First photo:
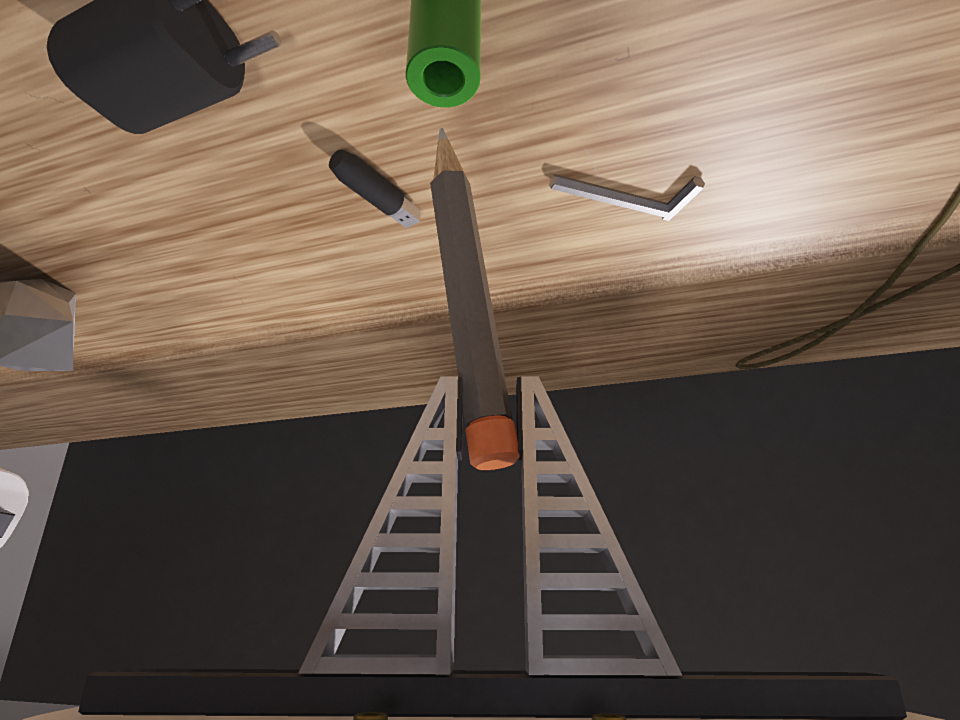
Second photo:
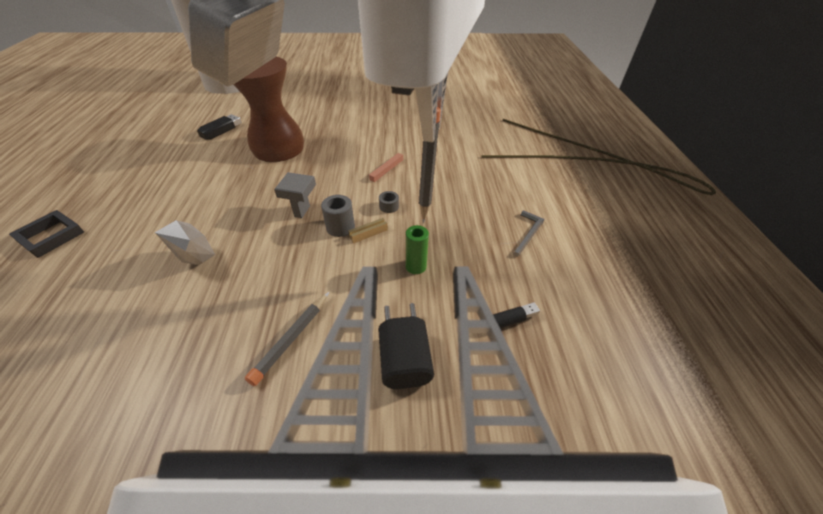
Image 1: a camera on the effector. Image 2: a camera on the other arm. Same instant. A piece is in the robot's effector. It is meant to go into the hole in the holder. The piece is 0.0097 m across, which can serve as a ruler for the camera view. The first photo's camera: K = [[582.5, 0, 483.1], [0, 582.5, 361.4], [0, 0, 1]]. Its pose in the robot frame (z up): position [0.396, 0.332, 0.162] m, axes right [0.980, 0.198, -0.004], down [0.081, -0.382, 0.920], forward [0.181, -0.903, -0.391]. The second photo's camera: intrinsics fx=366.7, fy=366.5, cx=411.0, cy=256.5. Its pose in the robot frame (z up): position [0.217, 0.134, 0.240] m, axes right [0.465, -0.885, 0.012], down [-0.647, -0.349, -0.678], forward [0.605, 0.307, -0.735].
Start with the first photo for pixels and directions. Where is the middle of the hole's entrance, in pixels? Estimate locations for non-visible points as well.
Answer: [443, 79]

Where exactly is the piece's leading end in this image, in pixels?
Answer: [441, 129]

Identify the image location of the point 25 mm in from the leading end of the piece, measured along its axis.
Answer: [454, 210]

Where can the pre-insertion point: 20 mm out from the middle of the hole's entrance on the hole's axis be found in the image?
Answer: [440, 141]

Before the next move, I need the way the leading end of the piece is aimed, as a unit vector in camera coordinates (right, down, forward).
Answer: [-0.15, -0.91, 0.39]

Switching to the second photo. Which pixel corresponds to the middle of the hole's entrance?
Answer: [417, 232]

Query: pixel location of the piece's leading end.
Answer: [423, 223]

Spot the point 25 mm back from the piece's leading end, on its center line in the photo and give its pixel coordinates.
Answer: [425, 194]

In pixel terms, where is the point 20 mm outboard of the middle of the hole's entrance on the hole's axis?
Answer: [417, 213]

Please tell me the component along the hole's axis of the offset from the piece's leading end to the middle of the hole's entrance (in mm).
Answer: 11.6 mm

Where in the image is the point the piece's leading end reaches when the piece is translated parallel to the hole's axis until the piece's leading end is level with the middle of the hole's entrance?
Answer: [422, 234]

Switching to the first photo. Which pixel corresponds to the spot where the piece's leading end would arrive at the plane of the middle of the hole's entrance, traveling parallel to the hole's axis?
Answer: [442, 94]

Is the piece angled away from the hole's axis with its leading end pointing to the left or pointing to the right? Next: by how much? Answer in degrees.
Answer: left, 9°

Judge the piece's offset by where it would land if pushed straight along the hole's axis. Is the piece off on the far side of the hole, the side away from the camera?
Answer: Yes

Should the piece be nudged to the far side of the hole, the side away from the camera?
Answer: No

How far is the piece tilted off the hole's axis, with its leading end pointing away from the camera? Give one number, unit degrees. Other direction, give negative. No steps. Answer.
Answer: 1

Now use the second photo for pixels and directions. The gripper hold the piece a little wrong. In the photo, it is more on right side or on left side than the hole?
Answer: Right side

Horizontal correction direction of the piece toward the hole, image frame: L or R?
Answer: L
